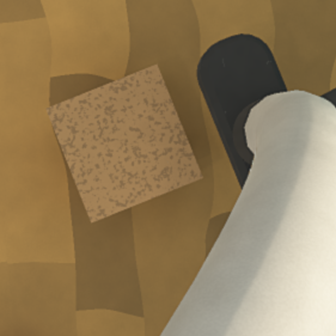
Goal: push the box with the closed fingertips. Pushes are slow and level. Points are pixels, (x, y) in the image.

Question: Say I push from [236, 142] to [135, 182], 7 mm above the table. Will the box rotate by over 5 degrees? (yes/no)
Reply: yes
